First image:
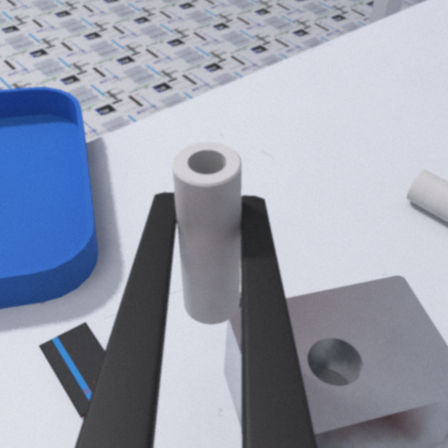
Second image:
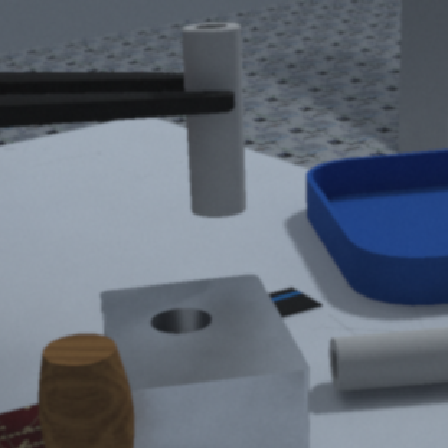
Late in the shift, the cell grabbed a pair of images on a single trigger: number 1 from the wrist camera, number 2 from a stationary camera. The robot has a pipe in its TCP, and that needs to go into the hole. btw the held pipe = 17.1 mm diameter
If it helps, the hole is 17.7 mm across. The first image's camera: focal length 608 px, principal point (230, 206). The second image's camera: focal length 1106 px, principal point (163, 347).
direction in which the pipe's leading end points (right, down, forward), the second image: [0.06, 0.92, 0.39]
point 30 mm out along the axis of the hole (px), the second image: (174, 221)
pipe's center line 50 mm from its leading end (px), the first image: (207, 176)
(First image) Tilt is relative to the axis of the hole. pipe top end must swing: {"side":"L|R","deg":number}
{"side":"R","deg":3}
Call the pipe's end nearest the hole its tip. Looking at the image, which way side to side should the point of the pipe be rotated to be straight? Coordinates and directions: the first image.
Left
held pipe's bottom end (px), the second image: (218, 209)
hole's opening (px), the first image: (334, 361)
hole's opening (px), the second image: (181, 320)
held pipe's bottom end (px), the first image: (211, 301)
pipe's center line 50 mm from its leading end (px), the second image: (211, 43)
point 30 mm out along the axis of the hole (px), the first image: (352, 303)
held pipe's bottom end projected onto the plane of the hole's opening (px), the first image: (210, 338)
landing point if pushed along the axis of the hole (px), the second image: (221, 267)
